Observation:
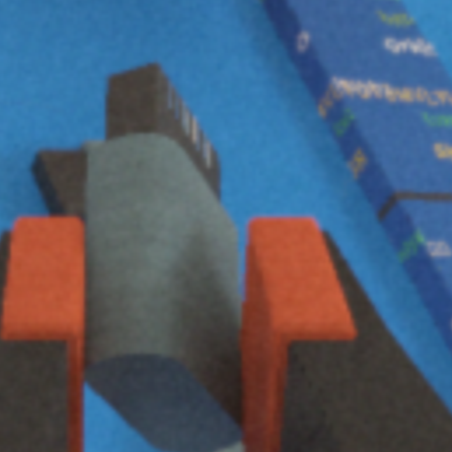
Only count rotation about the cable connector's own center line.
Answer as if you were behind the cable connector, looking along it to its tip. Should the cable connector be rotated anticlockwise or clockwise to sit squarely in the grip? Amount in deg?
Clockwise, 26 degrees

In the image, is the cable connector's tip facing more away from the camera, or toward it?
Away
